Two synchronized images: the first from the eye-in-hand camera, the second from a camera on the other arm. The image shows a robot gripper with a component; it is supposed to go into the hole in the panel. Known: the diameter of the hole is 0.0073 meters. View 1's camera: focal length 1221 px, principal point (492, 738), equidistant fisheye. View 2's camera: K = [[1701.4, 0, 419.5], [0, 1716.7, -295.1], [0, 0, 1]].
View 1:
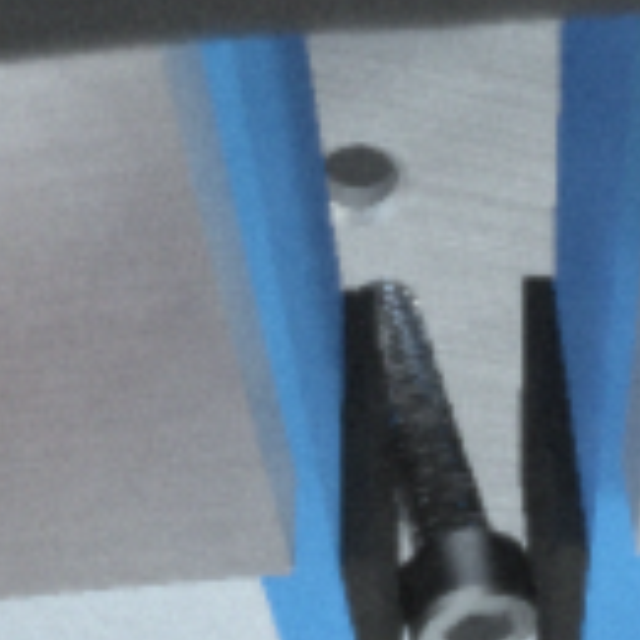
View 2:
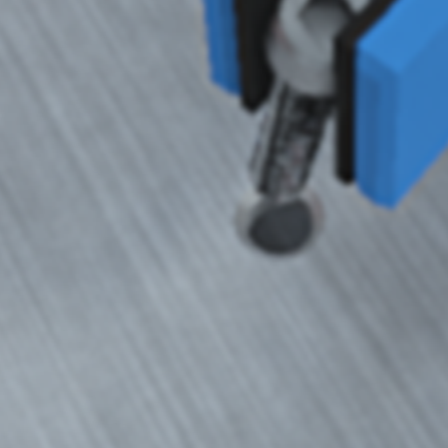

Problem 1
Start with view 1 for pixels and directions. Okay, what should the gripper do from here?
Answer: Swing the component's rear end 11° left and 2° to the far side, pivoting on its tip. Shift the component 2 mm left and 2 mm to the near side. Then push it straight in.
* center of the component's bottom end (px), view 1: (381, 303)
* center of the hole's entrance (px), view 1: (357, 185)
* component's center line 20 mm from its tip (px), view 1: (434, 482)
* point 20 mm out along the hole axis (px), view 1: (354, 341)
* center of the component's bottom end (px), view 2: (278, 175)
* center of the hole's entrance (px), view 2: (279, 217)
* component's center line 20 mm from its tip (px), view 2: (306, 86)
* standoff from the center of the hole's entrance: 14 mm
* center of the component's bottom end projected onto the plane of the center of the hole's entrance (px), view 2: (282, 241)
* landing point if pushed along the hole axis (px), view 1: (381, 199)
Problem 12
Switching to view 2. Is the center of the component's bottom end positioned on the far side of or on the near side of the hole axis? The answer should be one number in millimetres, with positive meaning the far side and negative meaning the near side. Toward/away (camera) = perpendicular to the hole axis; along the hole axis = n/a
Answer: -3
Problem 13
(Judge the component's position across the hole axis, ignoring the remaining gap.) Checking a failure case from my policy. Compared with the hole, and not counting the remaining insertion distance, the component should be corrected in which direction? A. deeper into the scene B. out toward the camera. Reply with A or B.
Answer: A
